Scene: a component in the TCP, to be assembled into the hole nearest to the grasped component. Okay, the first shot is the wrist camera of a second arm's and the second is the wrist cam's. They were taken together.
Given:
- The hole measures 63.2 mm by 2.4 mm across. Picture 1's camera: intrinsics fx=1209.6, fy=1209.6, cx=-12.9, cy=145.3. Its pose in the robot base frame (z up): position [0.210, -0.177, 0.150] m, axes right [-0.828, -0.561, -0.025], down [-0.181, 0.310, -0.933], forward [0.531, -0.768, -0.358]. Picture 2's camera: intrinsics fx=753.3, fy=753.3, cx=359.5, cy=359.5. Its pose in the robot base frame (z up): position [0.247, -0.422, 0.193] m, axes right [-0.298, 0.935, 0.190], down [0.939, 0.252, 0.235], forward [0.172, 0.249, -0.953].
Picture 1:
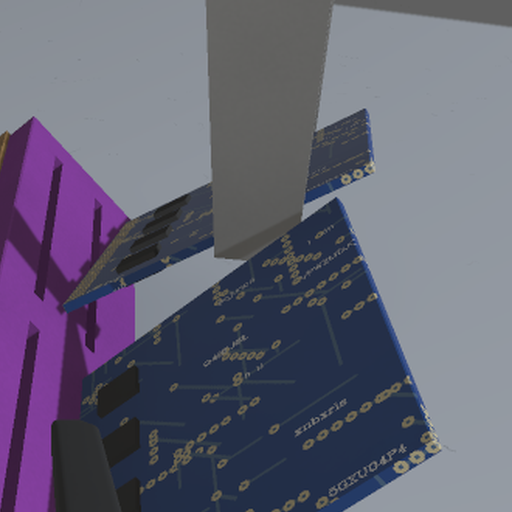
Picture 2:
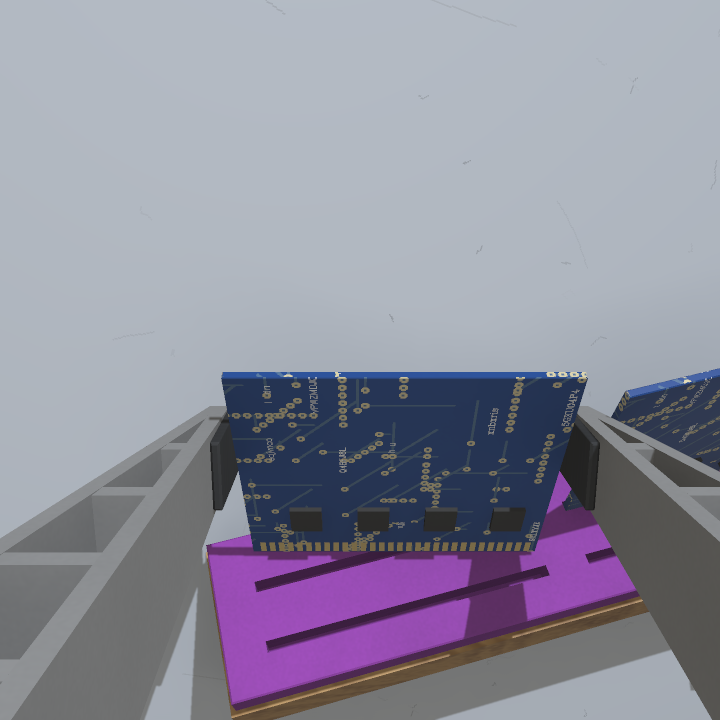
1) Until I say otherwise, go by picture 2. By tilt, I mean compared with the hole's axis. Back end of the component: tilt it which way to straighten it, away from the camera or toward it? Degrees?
Toward the camera, 11°

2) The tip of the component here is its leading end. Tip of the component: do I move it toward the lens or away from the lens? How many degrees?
Away from the lens, 11°

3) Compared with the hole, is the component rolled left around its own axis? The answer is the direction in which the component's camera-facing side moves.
Yes

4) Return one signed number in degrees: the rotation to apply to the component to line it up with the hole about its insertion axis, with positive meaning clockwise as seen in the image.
-15

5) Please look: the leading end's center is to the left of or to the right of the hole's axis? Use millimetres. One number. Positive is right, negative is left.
0

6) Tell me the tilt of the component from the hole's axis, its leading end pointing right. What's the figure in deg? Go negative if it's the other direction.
1
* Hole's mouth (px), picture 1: (94, 266)
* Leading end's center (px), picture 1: (99, 262)
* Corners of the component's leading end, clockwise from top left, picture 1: (124, 223), (128, 230), (67, 312), (63, 303)
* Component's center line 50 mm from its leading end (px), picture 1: (339, 150)
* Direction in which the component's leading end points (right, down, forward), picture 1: [-0.84, 0.44, 0.33]
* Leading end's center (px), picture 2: (393, 548)
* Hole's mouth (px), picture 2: (394, 550)
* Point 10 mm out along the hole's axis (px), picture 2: (395, 534)
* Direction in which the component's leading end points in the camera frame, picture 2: [0.00, 0.71, 0.71]
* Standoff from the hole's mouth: 1 mm
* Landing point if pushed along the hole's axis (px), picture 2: (393, 550)
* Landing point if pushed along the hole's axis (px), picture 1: (94, 266)

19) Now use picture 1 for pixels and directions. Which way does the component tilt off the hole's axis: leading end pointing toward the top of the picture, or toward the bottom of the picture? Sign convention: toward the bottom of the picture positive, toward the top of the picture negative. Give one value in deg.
-11
